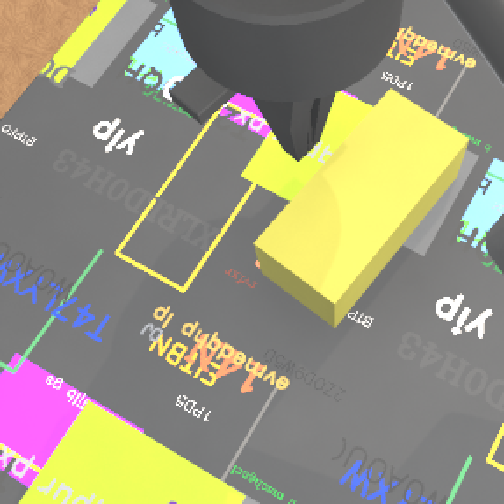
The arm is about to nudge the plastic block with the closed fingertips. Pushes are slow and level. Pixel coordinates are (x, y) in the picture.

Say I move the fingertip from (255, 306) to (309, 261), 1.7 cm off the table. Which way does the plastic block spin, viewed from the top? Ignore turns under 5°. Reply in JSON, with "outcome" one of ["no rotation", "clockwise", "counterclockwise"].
{"outcome": "no rotation"}
